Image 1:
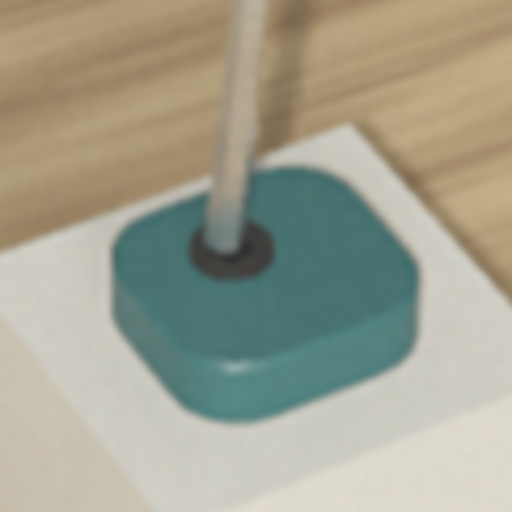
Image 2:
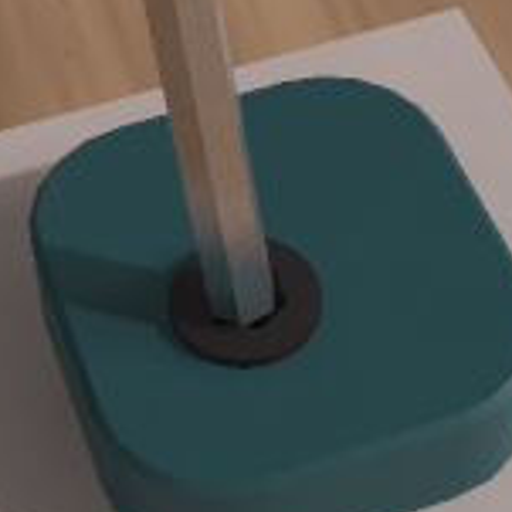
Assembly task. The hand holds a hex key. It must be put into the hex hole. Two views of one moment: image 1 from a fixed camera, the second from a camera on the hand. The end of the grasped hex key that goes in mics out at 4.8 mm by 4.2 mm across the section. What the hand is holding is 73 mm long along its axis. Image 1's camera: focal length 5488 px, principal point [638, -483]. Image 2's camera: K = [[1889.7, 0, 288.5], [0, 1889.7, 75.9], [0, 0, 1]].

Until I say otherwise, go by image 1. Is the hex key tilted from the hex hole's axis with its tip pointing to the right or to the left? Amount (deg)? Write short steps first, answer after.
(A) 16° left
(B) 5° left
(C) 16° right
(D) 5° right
Tip at [223, 243]
30 mm back along its center line: [246, 39]
If it were straight, that would be at [224, 57]
The difference has a component of 22.2 px to the right
At about 8.21 px/mm, that's 22.2 / 8.21 = 2.7 mm
Its top leans asin(2.7 / 30) = 5° that way, so its tip points to the left
Answer: B
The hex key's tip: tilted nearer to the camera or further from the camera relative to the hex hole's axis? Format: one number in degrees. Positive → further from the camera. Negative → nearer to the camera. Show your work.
If it were straight, the hex key would be seen about 48° from end-on
It's seen about 56° from end-on
Its top leans 56 - 48 = 8° further from the camera, so its tip points nearer to the camera
Answer: -8
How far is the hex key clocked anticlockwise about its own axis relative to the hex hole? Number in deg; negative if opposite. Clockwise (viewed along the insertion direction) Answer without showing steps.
-21
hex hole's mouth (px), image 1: [231, 245]
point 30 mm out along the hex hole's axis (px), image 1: [233, 60]
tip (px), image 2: [243, 303]
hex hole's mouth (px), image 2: [244, 295]
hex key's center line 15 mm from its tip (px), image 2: [211, 144]
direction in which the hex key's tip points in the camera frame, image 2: [0.12, 0.76, 0.64]
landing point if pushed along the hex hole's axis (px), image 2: [243, 307]
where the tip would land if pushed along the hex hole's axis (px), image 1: [223, 246]
